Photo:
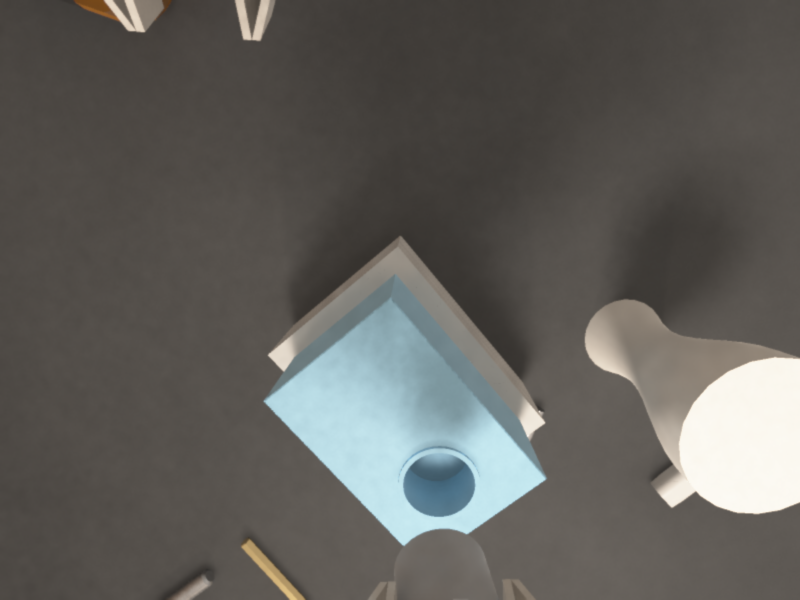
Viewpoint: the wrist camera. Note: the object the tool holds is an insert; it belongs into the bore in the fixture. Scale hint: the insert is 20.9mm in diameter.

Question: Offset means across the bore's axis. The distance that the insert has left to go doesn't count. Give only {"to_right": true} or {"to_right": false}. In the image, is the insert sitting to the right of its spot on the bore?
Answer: {"to_right": false}
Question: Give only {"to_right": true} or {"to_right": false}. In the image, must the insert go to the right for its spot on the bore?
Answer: {"to_right": true}
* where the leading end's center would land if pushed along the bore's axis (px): (433, 470)
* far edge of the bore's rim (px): (441, 516)
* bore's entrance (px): (439, 485)
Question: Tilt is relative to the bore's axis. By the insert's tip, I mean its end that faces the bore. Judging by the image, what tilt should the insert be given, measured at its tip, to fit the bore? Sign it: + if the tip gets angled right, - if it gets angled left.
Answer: 5.1°
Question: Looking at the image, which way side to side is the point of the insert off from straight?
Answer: Left
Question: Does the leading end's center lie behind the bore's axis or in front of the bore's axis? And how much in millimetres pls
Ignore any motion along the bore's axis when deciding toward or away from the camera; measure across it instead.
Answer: in front, 5.2 mm
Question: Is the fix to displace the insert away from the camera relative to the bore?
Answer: Yes
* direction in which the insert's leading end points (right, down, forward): [-0.08, -0.22, 0.97]
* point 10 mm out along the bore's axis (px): (440, 505)
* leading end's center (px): (440, 569)
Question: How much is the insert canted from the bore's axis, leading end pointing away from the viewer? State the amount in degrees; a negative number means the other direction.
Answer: 0.6
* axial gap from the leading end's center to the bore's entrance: 40.0 mm
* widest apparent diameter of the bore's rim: 72 px
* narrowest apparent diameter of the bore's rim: 64 px
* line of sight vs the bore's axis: 33.5°
